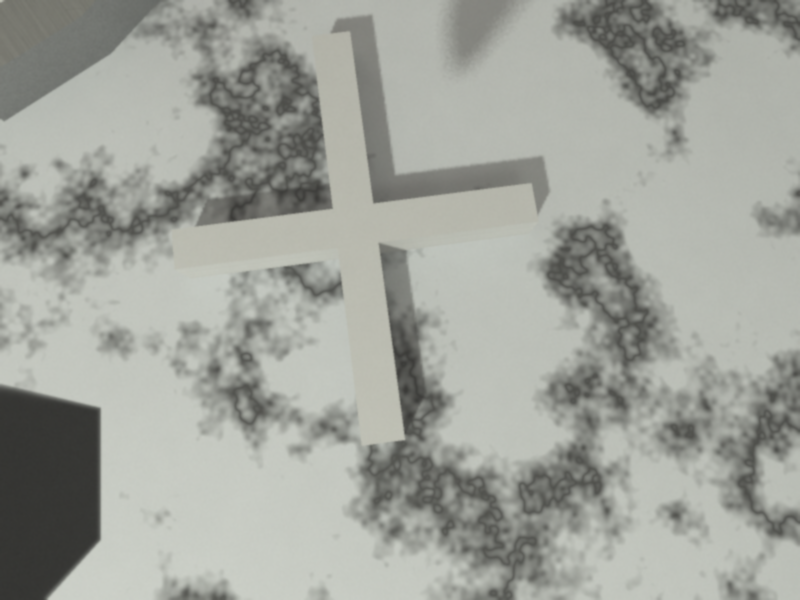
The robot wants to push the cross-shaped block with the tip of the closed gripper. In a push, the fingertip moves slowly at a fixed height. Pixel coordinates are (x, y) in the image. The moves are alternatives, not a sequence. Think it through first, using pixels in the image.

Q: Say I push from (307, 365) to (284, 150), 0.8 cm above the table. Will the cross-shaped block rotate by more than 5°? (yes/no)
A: Center of mass: (357, 231)
Looking along the push, its line passes 2.4 cm left of the center of mass.
Pushing on the left turns it clockwise.
Answer: yes

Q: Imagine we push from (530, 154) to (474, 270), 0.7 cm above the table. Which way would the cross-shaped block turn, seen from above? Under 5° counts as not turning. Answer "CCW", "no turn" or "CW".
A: Center of mass: (357, 231)
Looking along the push, its line passes 4.6 cm left of the center of mass.
Pushing on the left turns it clockwise.
Answer: CW

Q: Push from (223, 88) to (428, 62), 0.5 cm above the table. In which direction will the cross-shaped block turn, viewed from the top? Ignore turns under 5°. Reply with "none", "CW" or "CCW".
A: Center of mass: (357, 231)
Looking along the push, its line passes 6.6 cm left of the center of mass.
Pushing on the left turns it clockwise.
Answer: CW

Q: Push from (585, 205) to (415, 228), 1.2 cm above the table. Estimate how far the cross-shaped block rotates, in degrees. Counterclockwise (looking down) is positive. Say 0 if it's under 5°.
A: Center of mass: (357, 231)
Looking along the push, its line passes 0.3 cm left of the center of mass.
That leaves almost no lever to turn it.
Answer: 0

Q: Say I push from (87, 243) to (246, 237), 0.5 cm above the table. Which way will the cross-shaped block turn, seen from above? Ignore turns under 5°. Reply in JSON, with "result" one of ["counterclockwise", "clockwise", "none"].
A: Center of mass: (357, 231)
The line of the push goes through the center of mass.
That leaves almost no lever to turn it.
Answer: {"result": "none"}

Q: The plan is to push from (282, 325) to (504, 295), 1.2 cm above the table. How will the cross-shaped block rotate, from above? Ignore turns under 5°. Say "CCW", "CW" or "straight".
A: Center of mass: (357, 231)
Looking along the push, its line passes 3.2 cm right of the center of mass.
Pushing on the right turns it counterclockwise.
Answer: CCW

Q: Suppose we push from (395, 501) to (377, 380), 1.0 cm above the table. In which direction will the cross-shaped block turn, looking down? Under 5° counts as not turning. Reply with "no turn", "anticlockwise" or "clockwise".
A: Center of mass: (357, 231)
The line of the push goes through the center of mass.
That leaves almost no lever to turn it.
Answer: no turn

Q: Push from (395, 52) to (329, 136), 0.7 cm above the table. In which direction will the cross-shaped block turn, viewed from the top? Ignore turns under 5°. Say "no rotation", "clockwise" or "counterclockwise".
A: Center of mass: (357, 231)
Looking along the push, its line passes 3.1 cm right of the center of mass.
Pushing on the right turns it counterclockwise.
Answer: counterclockwise
